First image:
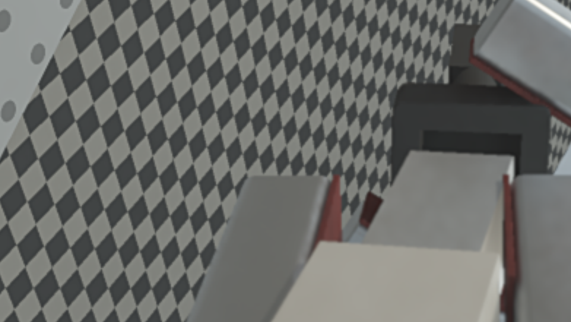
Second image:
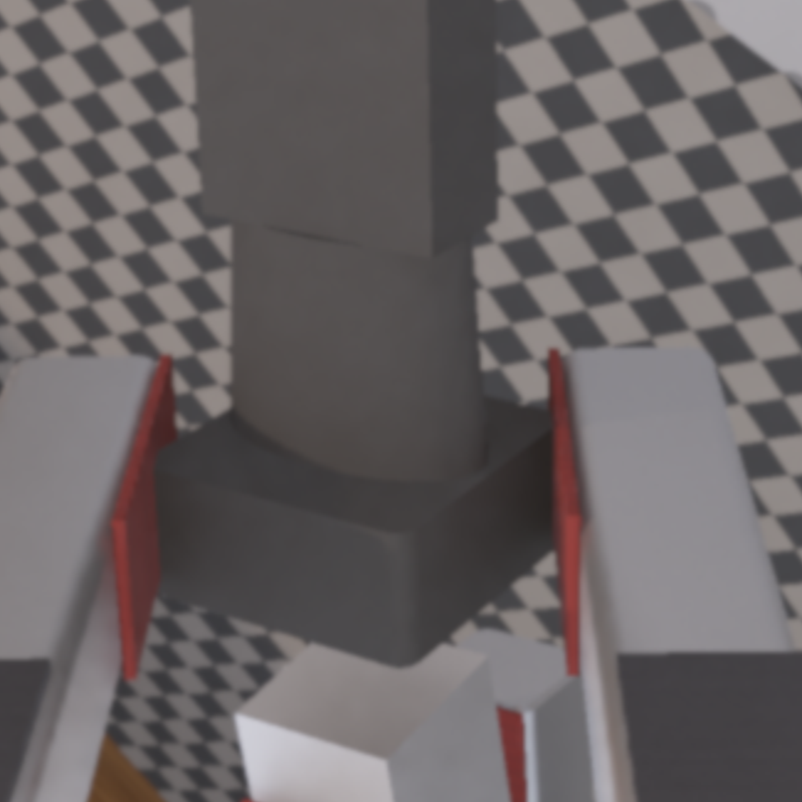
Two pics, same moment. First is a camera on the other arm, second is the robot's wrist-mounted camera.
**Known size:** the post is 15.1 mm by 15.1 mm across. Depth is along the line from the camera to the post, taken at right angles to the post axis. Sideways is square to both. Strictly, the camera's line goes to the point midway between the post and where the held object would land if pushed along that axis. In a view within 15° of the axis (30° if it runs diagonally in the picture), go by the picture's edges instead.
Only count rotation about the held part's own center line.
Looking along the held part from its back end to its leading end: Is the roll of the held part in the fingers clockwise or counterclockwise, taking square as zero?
clockwise
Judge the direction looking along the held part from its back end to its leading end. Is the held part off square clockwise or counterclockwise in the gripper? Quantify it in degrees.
clockwise, 31 degrees
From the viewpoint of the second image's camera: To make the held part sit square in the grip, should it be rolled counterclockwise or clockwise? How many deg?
counterclockwise, 31 degrees
